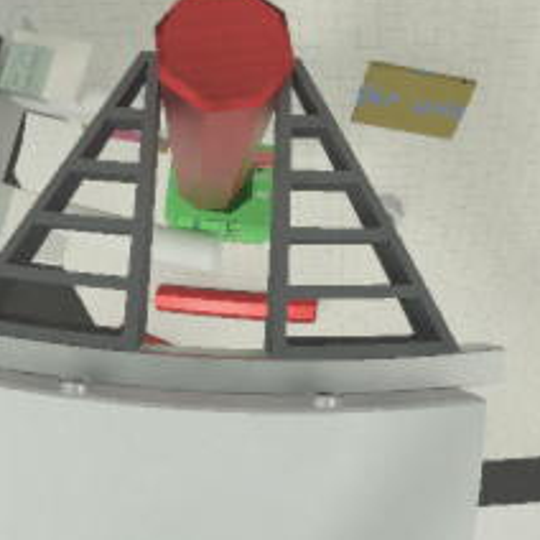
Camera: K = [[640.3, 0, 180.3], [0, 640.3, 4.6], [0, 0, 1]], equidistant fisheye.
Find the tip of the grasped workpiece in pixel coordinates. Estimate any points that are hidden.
(207, 179)

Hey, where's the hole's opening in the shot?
(221, 181)

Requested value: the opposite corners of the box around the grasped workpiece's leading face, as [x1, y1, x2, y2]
[179, 152, 236, 207]

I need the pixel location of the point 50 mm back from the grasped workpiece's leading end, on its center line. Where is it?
(212, 141)

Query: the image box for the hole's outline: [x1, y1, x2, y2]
[189, 150, 254, 213]

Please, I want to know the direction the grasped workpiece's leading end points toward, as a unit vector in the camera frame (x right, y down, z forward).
[0.02, 0.43, 0.90]

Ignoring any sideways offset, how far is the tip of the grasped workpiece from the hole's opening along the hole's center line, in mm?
Hard to tell from nearly end-on: probably 0 to 18 mm. A side view would help.

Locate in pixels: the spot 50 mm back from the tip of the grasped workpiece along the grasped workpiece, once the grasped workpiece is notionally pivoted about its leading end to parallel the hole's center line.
(207, 143)

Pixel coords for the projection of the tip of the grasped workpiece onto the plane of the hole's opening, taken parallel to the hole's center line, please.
(207, 180)

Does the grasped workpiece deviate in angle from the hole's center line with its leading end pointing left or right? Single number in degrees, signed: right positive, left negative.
-1

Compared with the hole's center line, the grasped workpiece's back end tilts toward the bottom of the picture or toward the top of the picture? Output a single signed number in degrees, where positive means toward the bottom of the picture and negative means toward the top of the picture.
-1
